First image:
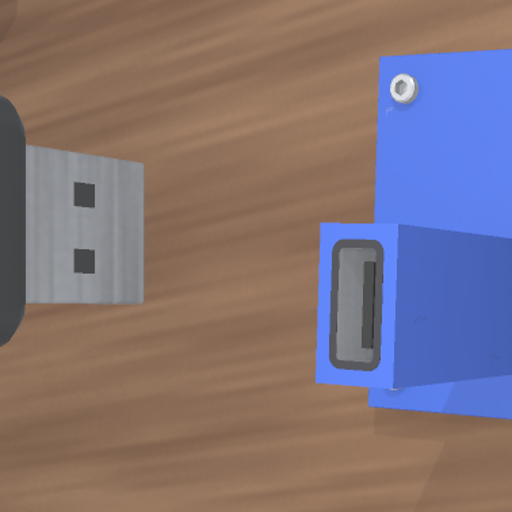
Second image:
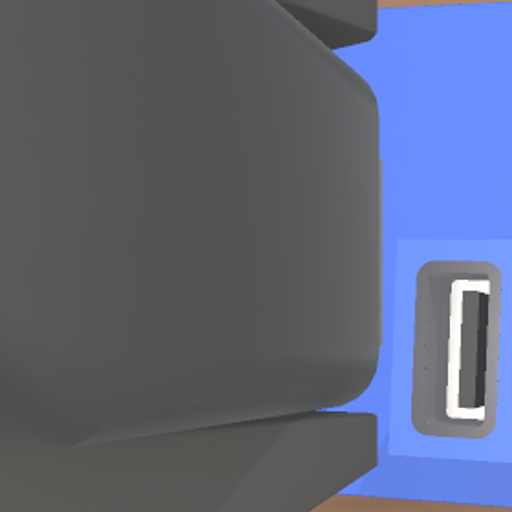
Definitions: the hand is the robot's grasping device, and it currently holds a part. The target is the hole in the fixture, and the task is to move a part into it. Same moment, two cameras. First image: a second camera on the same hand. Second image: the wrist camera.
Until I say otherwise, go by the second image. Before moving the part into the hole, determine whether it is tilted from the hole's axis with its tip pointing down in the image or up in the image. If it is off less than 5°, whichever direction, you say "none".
none
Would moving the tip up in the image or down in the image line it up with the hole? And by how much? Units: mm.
down, 6 mm
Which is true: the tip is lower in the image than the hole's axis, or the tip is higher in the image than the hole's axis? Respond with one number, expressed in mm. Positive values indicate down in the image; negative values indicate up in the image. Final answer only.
-6
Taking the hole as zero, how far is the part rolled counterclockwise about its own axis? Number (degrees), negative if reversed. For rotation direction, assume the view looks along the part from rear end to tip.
2
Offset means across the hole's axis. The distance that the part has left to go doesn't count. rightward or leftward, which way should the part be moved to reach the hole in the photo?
rightward
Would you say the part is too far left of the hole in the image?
Yes
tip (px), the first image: [126, 234]
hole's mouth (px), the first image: [356, 304]
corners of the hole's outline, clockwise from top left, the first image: [339, 247], [376, 248], [373, 362], [336, 360]
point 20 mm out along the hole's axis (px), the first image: [210, 303]
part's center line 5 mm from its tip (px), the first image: [72, 229]
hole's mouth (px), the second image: [455, 349]
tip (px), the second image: [348, 253]
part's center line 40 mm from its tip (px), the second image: [89, 174]
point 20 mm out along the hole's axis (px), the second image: [409, 348]
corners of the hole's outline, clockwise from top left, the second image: [428, 272], [489, 273], [483, 427], [422, 423]
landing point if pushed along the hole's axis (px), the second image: [422, 276]
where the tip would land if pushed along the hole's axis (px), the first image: [336, 250]
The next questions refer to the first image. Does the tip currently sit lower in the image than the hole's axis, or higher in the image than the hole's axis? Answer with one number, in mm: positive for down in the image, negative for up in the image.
-6
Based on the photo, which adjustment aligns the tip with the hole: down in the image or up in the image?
down
